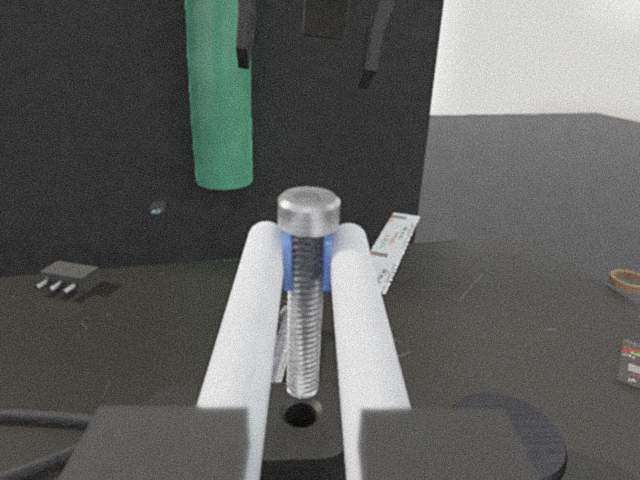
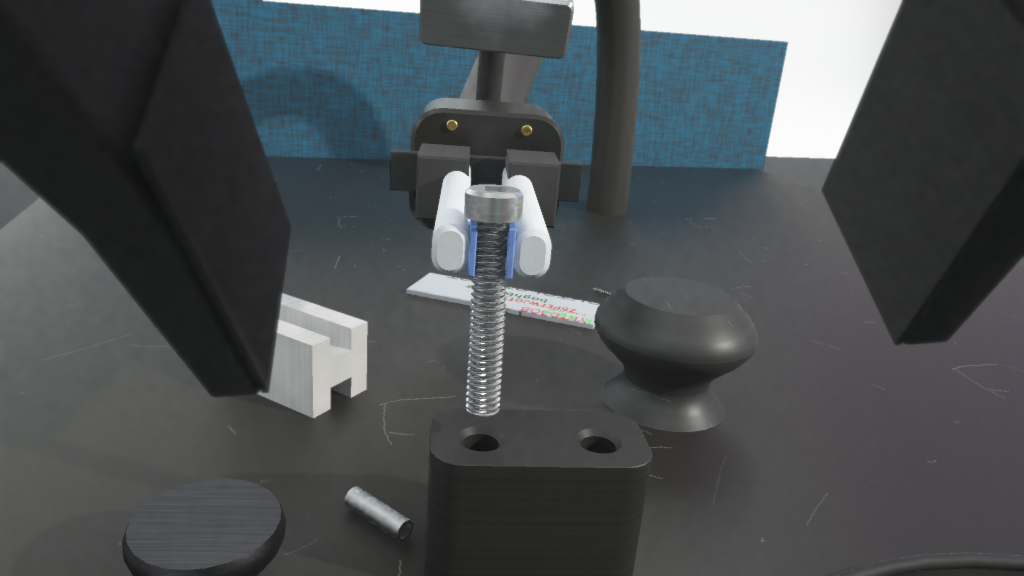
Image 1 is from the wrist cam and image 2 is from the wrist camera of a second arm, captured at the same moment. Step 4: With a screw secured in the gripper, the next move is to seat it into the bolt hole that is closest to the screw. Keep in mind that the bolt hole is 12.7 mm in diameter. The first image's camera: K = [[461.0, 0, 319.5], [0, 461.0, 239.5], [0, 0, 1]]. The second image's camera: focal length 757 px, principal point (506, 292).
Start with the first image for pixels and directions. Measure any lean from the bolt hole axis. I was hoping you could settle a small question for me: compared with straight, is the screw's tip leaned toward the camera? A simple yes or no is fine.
No
